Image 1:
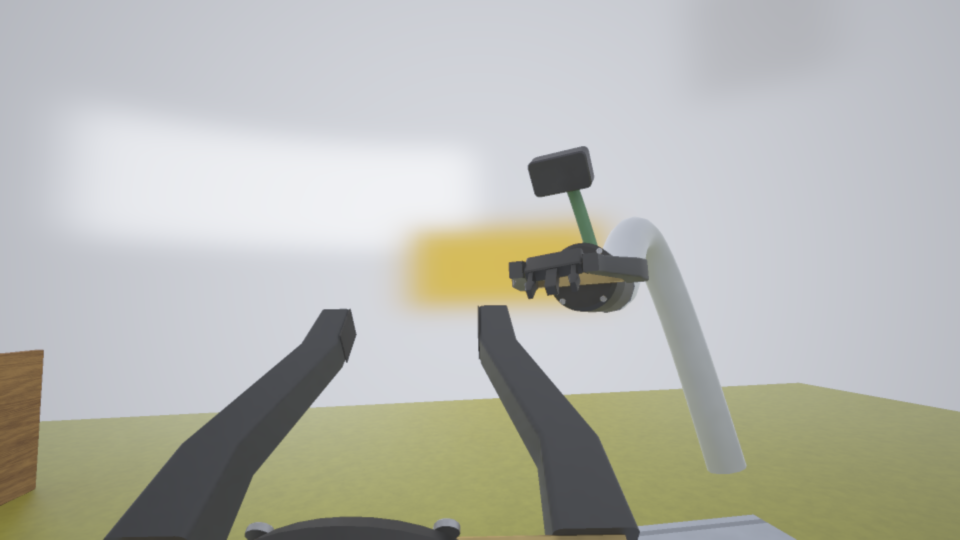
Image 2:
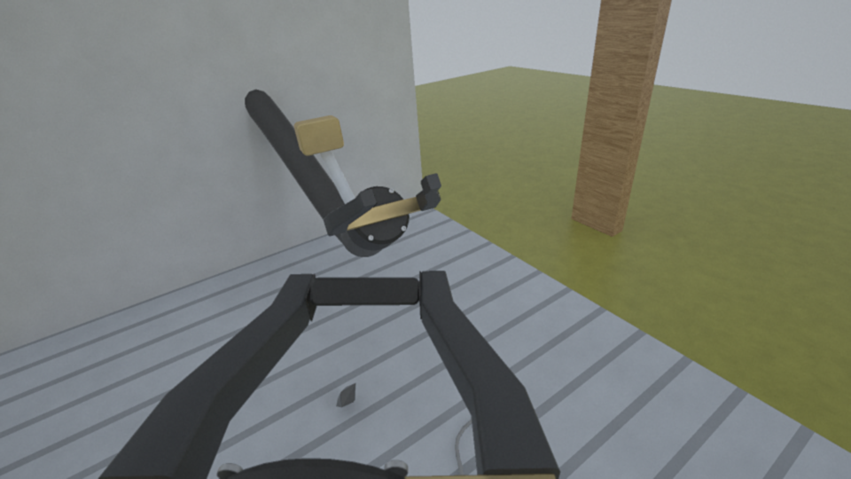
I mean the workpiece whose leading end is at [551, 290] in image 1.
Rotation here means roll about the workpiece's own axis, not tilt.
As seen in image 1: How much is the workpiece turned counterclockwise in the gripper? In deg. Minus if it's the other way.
1.1
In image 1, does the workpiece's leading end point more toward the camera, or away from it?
toward
